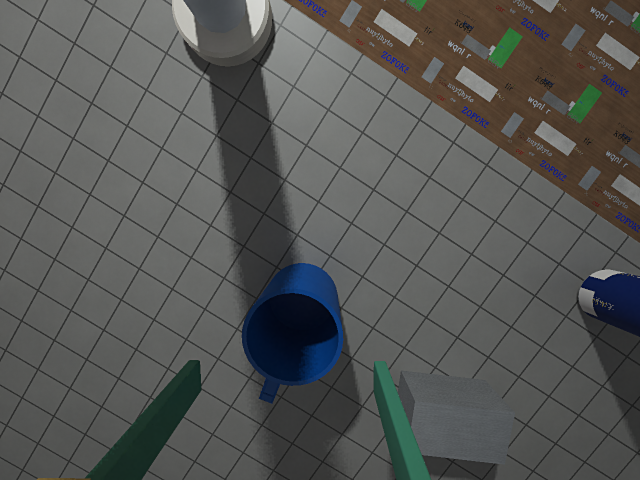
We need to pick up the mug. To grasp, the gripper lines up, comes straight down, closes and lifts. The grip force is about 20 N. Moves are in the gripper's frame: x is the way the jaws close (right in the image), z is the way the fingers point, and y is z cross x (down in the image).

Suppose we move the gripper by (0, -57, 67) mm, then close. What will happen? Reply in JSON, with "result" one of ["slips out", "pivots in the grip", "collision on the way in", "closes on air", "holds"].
{"result": "closes on air"}

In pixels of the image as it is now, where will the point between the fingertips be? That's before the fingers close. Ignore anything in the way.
(296, 261)

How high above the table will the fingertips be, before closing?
75 mm
